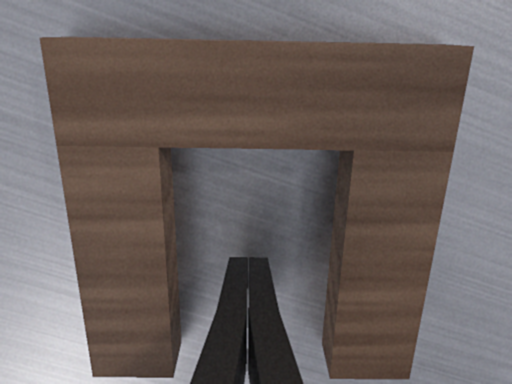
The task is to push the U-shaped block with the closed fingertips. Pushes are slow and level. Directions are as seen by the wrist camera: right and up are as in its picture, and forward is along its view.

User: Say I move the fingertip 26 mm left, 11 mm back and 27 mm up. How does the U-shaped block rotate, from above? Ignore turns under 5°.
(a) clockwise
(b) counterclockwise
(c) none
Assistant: a
